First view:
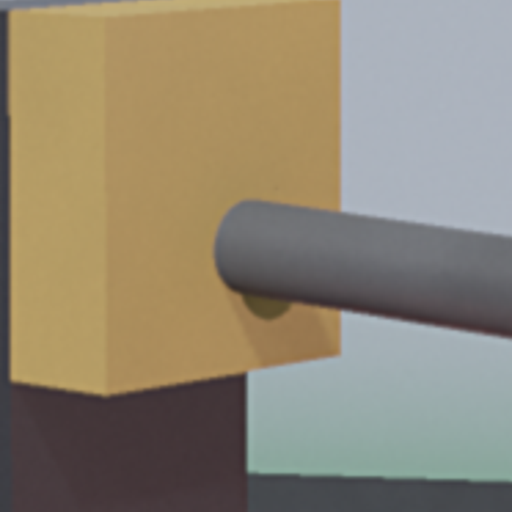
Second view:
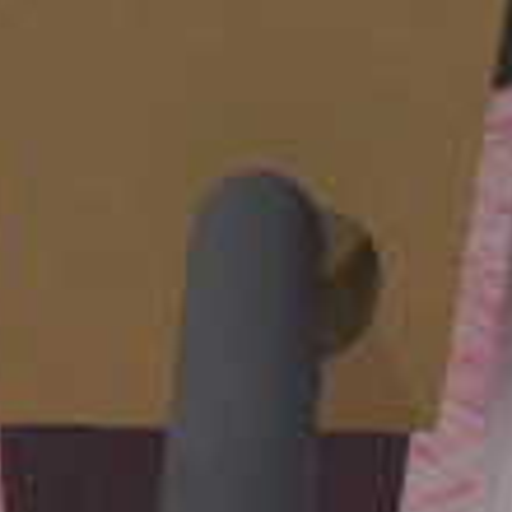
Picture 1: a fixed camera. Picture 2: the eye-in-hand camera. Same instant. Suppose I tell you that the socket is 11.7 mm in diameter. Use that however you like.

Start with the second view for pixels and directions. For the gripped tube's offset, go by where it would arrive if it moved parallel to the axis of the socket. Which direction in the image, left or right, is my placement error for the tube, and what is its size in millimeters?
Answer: Left, 4.1 mm
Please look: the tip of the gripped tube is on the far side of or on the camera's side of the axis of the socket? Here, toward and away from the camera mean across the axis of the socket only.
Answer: Camera's side
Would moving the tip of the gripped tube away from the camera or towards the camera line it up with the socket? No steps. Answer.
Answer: Away
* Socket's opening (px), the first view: (271, 269)
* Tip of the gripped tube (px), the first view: (247, 246)
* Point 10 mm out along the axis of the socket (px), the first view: (338, 277)
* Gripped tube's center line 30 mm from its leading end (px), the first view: (445, 277)
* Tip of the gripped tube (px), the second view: (256, 247)
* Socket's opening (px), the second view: (309, 287)
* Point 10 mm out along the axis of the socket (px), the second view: (315, 354)
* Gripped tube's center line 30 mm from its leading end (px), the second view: (240, 472)
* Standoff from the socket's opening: 0.5 mm
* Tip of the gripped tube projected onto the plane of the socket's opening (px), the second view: (256, 244)
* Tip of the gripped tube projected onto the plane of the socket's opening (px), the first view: (244, 246)
